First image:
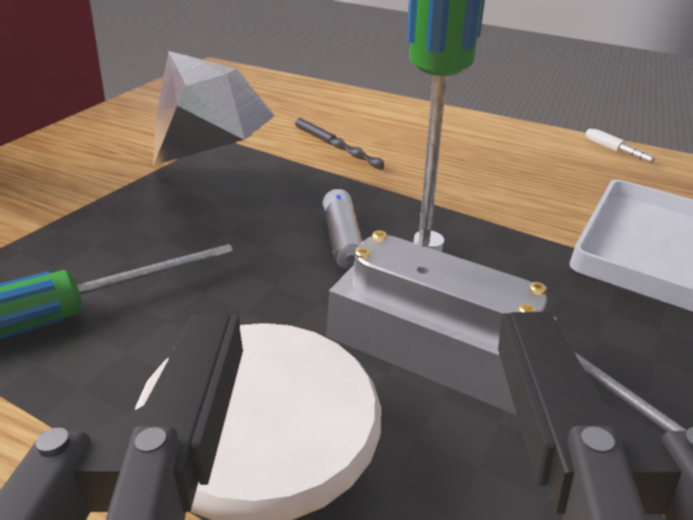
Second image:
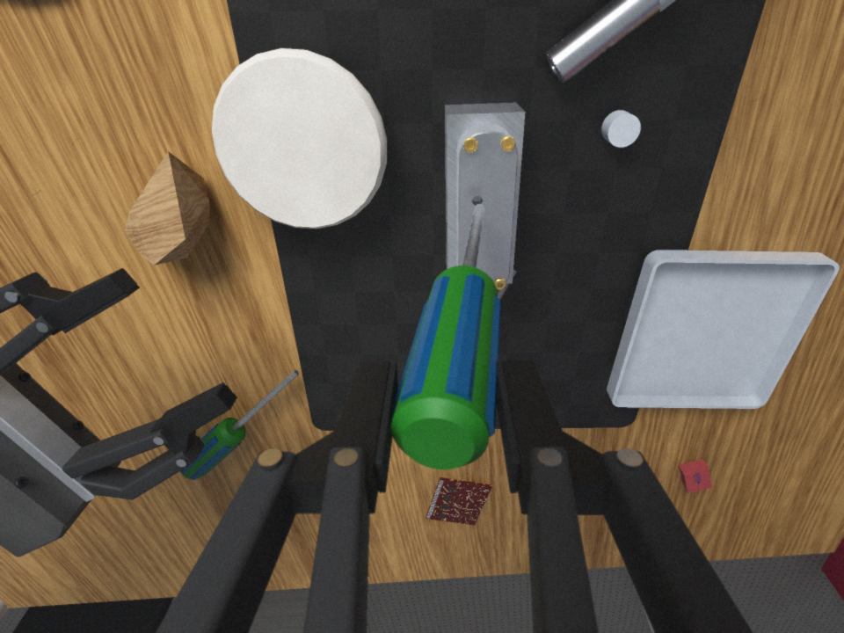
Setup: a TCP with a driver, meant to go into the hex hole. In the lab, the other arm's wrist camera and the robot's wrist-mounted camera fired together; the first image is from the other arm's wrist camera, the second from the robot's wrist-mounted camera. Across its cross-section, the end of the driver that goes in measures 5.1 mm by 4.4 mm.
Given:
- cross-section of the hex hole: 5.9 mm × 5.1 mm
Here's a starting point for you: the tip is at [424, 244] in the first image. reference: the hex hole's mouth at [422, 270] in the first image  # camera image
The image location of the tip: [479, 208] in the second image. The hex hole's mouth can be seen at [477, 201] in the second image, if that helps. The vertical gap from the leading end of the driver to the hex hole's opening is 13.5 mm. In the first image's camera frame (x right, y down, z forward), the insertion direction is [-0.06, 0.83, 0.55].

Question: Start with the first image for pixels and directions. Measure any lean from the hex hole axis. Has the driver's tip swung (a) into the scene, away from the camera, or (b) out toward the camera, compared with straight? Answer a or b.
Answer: a

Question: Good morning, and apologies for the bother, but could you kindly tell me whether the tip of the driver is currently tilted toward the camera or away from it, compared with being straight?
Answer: Away

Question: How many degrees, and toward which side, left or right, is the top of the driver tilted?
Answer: 3 degrees, left

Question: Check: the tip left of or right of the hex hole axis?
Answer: left

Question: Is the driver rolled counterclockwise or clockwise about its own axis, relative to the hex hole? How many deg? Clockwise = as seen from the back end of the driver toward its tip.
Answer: 0°
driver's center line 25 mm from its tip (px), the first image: [428, 197]
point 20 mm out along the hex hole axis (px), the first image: [428, 232]
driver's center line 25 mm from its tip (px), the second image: [476, 227]
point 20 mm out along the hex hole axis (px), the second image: [481, 215]
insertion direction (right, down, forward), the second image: [0.00, -0.54, 0.84]
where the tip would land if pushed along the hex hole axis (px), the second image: [477, 198]
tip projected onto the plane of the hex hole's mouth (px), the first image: [420, 269]
